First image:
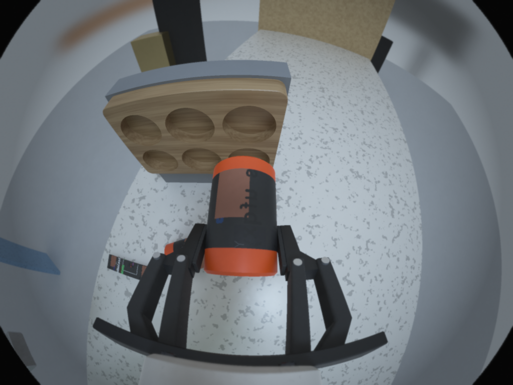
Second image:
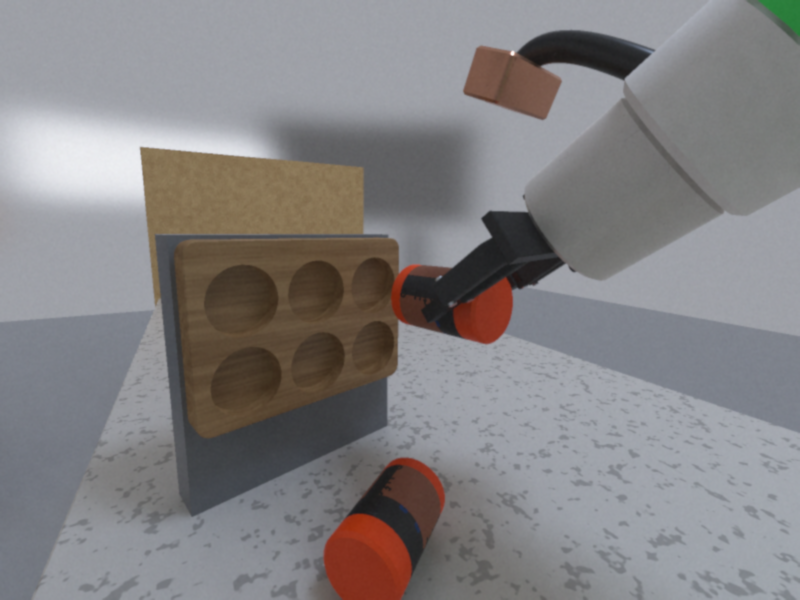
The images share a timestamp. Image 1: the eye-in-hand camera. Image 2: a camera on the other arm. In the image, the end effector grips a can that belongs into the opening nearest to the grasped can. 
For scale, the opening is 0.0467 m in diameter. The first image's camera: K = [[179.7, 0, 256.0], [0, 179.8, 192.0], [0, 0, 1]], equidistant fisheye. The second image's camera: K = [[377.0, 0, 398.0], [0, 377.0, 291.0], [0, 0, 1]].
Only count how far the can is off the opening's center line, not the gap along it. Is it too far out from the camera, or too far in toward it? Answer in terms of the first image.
Too far out from the camera, 1.3 mm.
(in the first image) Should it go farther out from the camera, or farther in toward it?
Farther in toward the camera, 1.3 mm.
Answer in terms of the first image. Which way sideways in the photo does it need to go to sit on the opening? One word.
right
